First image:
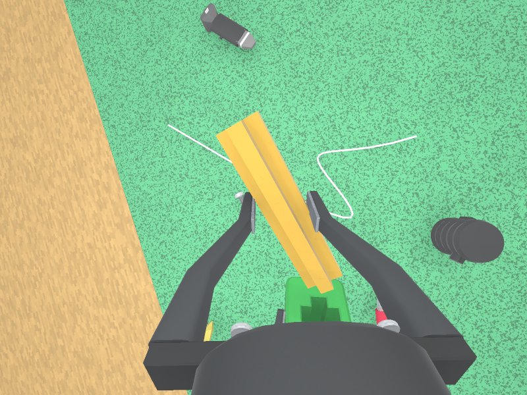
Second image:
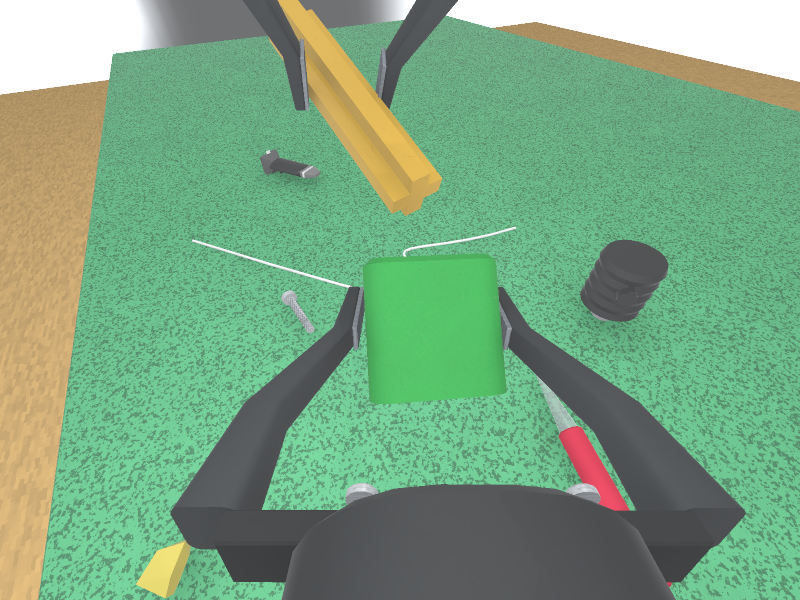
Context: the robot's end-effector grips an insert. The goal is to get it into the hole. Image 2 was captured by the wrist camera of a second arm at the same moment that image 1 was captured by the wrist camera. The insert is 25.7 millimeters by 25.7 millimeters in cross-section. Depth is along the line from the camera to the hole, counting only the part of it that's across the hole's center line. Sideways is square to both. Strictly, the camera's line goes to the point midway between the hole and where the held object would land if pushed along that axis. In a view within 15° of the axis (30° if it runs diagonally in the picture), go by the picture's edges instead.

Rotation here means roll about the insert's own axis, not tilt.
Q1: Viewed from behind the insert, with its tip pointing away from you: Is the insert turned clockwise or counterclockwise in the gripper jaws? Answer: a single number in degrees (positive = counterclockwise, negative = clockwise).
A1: -4

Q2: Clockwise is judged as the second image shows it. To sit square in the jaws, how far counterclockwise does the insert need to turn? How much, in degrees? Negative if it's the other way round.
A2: -4
